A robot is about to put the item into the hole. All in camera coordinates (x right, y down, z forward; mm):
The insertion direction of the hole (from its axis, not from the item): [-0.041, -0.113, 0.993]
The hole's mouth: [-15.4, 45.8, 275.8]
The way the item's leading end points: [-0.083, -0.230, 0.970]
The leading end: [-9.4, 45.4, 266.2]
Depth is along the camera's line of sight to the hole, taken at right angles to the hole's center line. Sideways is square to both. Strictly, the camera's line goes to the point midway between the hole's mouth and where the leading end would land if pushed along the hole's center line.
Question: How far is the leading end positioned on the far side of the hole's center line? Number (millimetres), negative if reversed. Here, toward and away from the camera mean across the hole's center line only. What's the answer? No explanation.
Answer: -1.7
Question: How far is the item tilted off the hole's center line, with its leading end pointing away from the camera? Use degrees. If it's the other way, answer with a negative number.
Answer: -7
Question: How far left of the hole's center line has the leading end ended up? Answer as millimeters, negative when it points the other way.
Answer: -5.6
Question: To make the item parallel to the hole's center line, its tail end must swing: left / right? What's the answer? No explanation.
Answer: Left
